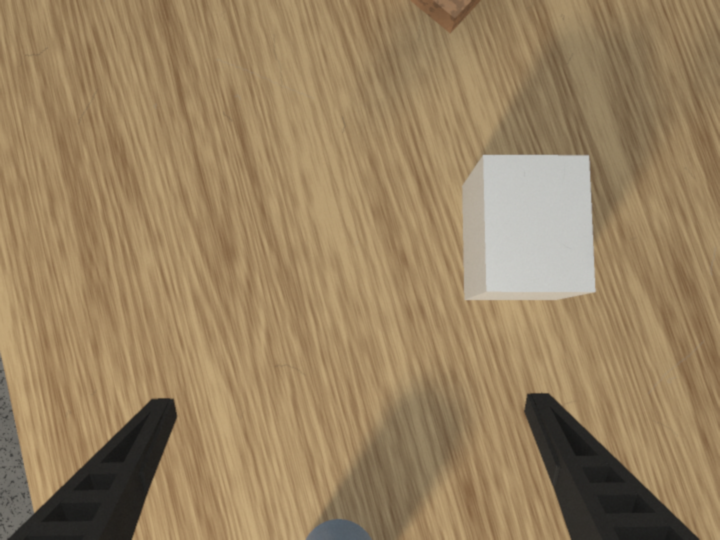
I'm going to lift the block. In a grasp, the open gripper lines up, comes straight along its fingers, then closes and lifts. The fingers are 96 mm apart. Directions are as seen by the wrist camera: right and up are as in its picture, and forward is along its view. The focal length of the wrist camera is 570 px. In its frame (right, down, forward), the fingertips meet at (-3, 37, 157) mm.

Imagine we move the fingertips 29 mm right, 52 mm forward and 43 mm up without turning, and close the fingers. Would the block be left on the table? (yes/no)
yes

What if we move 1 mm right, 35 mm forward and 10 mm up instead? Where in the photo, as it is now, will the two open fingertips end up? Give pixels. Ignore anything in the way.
(213, 353) and (498, 349)

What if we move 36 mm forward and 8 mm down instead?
(210, 405) and (494, 401)
